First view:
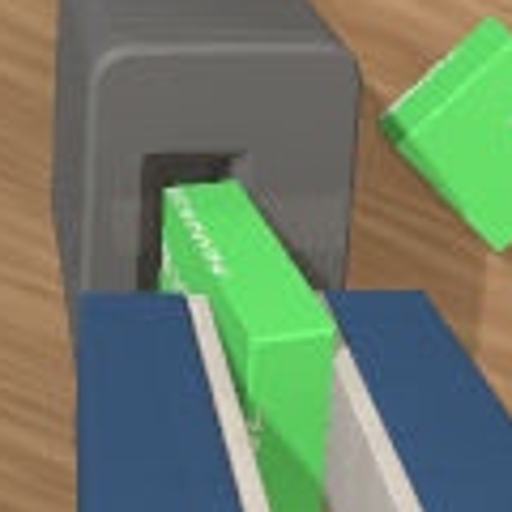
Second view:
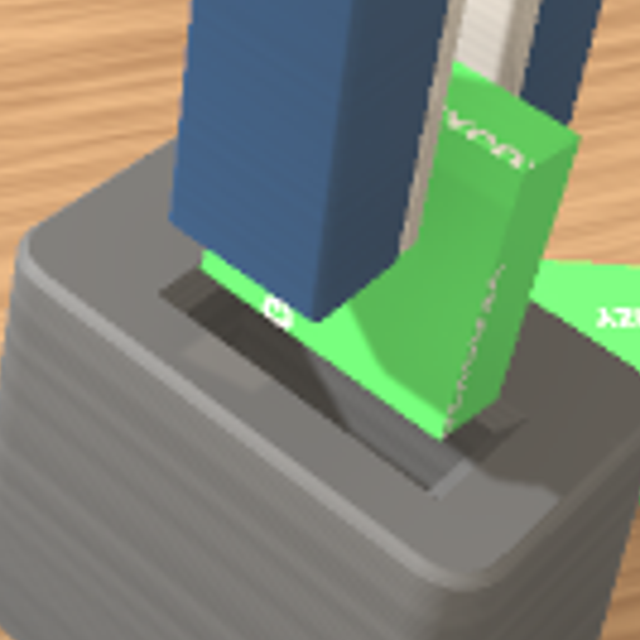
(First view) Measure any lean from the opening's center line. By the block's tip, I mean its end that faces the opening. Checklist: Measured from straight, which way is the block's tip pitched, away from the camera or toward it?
The tip is pitched 3° toward the camera.

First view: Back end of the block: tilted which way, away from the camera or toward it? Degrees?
Away from the camera, 3°

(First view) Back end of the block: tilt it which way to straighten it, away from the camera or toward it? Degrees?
Toward the camera, 3°

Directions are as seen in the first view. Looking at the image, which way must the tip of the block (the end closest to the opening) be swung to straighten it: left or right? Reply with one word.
right

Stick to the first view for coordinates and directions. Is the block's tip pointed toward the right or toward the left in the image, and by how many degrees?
Toward the left, 7°
